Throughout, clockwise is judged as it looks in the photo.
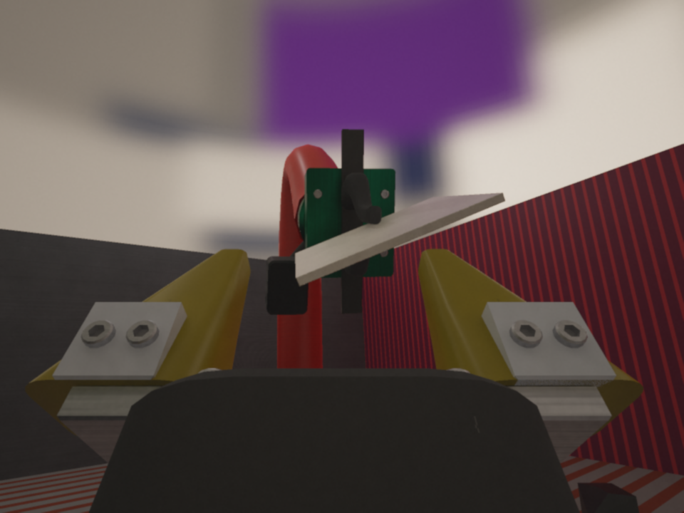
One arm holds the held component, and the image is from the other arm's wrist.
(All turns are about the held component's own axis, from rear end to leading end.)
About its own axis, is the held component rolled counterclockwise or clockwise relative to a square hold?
Counterclockwise

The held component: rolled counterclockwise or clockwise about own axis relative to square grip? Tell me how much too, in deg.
22 degrees counterclockwise
